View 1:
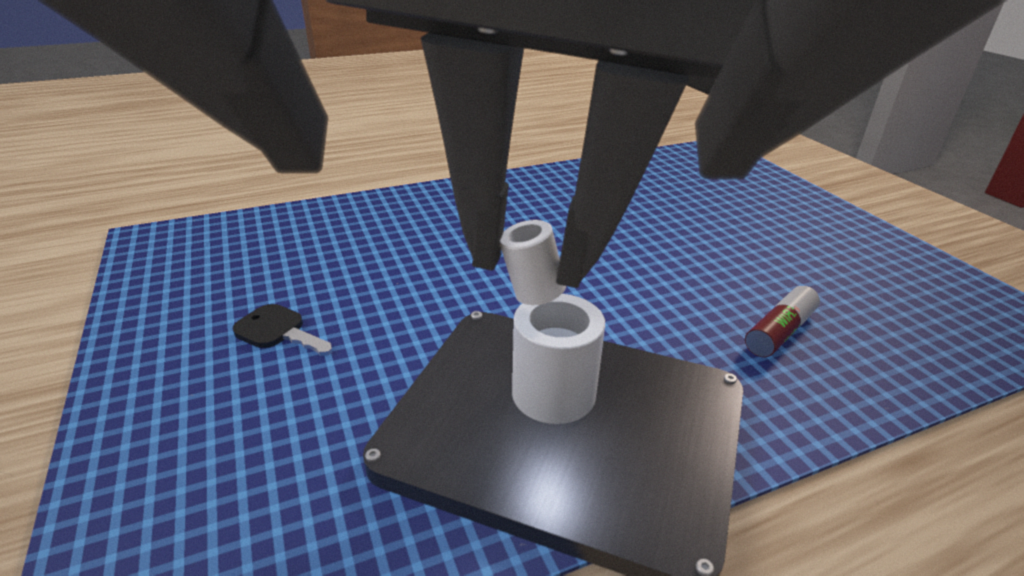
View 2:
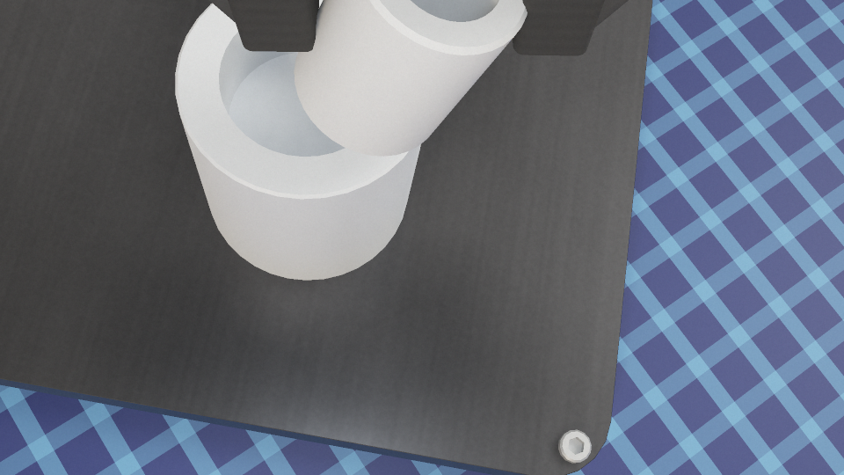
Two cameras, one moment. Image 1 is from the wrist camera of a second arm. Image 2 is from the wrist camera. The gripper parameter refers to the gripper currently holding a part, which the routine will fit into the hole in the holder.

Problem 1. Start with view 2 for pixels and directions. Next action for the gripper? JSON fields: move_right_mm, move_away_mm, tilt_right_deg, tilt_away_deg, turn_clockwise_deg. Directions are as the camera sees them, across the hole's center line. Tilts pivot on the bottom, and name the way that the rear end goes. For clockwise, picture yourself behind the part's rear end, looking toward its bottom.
{"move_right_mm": -8.1, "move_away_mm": 4.9, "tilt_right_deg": -15, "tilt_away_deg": -2, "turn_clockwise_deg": 0}
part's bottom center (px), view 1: x=540, y=289
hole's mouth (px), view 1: x=559, y=318
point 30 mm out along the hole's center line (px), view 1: x=564, y=246
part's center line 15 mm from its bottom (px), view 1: x=531, y=255
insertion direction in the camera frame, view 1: [-0.02, 0.82, 0.57]
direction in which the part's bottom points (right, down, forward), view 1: [0.25, 0.80, 0.54]
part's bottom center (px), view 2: x=370, y=84
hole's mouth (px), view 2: x=305, y=78
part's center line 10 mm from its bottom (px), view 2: x=398, y=41
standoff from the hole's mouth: 8.3 mm
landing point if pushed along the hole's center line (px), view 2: x=367, y=115
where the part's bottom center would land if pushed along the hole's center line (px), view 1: x=539, y=308
